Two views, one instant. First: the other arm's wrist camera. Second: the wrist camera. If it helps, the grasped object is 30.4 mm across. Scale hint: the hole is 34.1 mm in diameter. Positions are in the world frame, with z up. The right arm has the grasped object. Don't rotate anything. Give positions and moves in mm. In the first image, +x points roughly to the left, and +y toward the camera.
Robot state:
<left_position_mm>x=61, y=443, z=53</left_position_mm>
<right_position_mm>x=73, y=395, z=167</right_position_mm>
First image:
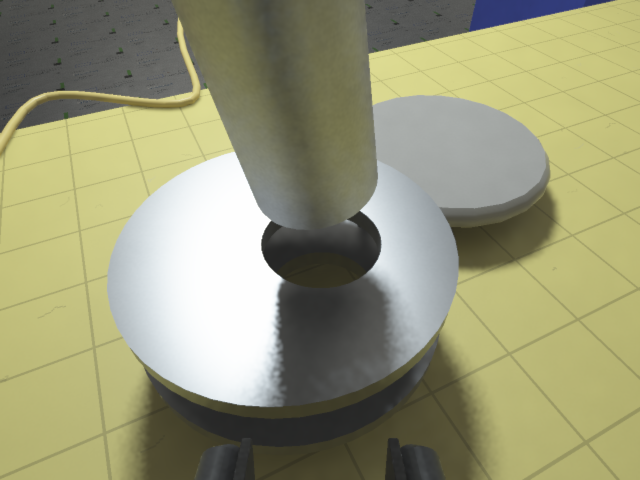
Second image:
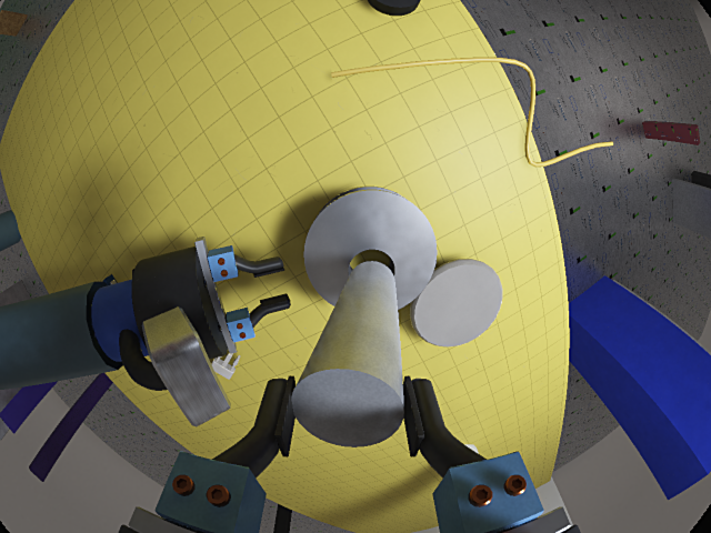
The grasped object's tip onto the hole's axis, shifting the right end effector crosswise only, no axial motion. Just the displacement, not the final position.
x=-2, y=-2, z=0

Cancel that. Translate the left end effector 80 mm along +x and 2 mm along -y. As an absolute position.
x=141, y=441, z=53
